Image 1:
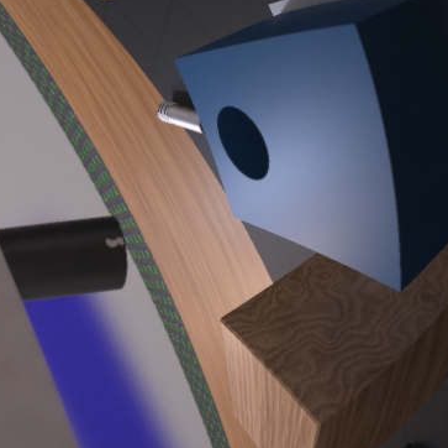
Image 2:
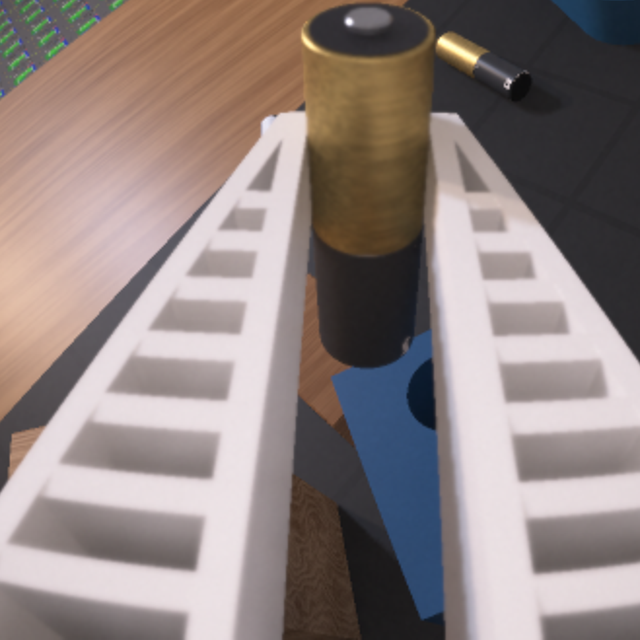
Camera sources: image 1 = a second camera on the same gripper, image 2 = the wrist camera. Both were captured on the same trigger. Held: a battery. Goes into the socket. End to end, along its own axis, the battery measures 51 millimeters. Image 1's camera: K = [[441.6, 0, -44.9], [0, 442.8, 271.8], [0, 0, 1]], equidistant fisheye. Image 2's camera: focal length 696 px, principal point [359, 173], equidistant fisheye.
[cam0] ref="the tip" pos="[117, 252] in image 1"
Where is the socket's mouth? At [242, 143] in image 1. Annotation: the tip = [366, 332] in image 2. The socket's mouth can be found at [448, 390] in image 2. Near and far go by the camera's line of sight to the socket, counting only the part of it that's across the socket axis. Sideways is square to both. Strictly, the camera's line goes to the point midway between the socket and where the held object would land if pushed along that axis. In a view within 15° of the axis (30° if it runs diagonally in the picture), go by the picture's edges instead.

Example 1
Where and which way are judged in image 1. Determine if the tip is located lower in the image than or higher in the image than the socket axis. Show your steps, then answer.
Tip at [117, 252], socket at [242, 143]
Gap along the axis ≈ 36.8 mm
Pushed straight in, it lands at [258, 171]
Its miss has a component of 32.1 px down in the image
Scale that way ≈ 4.77 px/mm
Offset = 32.1 / 4.77 = 6.7 mm
So: Lower

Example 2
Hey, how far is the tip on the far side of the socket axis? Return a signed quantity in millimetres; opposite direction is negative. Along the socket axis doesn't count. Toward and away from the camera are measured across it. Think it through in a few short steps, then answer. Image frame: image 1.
Image 1: tip at [117, 252], socket at [242, 143]
Image 2: tip at [366, 332], socket at [448, 390]
Let g be the gap along the axis, d the offset away from image 1's camera, and s the offset downward in image 1
s ≈ 6.7 mm
In image 1 it looks 30.9 mm out along the axis: 0.85 g + 0.53 d - 0.02 s = 30.9
In image 2 it looks 13.8 mm out along the axis: 0.43 g + 0.86 d - 0.27 s = 13.8
Solving: g = 36.6 mm, d = -0.2 mm
So: -0.2

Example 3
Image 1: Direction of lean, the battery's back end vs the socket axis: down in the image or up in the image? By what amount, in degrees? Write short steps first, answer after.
Tip at [117, 252]
20 mm back along its center line: [16, 264]
If it were straight, that would be at [27, 301]
The difference has a component of 37.4 px up in the image
At about 5.24 px/mm, that's 37.4 / 5.24 = 7.1 mm
Its back end leans asin(7.1 / 20) = 21° that way, so its tip points down in the image
So: 21° up

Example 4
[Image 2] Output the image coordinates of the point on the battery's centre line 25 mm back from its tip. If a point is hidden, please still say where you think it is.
[367, 206]

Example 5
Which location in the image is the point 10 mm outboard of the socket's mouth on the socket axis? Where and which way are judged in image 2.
[437, 370]

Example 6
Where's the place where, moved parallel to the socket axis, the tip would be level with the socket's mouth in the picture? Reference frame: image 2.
[425, 415]

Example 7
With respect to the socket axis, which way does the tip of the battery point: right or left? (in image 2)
Left

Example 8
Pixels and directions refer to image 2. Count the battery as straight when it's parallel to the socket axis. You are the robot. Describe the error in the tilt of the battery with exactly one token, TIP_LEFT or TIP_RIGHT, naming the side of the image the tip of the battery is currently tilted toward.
TIP_LEFT

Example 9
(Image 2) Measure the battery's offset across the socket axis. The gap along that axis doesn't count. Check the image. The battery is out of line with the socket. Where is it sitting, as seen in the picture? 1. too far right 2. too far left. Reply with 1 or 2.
2
